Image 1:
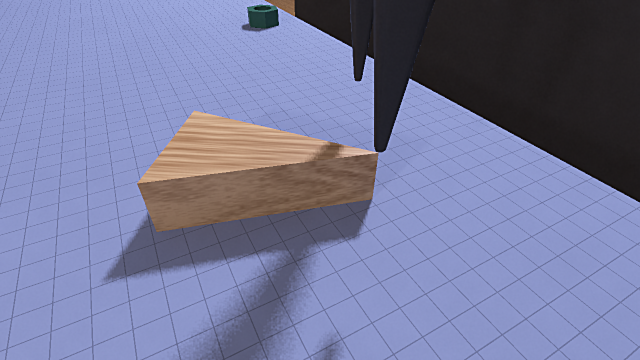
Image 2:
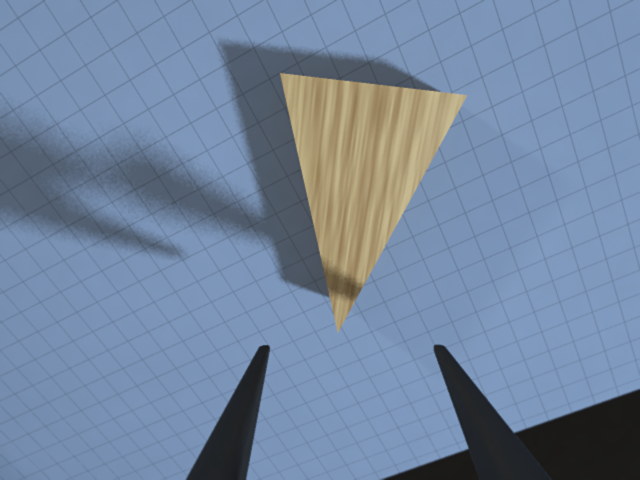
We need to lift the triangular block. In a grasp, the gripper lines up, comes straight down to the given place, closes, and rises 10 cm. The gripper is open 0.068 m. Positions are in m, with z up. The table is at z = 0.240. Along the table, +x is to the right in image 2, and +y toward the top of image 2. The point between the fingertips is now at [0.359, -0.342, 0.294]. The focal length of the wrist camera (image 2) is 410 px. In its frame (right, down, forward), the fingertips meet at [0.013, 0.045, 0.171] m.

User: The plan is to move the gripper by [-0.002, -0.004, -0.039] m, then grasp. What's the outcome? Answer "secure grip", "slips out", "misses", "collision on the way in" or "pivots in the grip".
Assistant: secure grip

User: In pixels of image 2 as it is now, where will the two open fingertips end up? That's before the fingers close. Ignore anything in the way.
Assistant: [276, 308] and [410, 307]

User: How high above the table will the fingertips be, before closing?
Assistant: 0.015 m
